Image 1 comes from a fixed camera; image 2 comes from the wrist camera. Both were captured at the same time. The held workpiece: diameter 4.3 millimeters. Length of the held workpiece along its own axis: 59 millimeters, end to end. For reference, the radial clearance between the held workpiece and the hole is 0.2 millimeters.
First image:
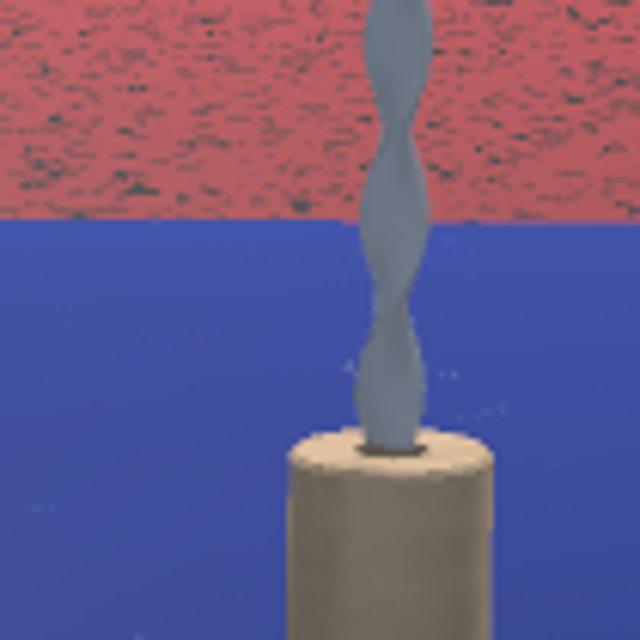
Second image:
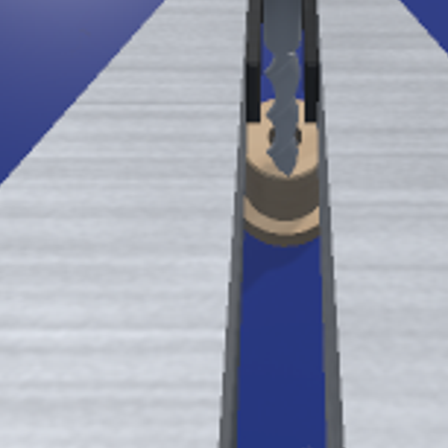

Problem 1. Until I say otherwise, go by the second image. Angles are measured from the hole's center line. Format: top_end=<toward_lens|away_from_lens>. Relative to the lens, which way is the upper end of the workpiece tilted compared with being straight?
top_end=away_from_lens
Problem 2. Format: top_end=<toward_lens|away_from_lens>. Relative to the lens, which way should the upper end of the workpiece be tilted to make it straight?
top_end=toward_lens
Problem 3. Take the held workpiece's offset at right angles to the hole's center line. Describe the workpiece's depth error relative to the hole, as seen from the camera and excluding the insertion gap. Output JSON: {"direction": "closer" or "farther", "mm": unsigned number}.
{"direction": "closer", "mm": 4.6}
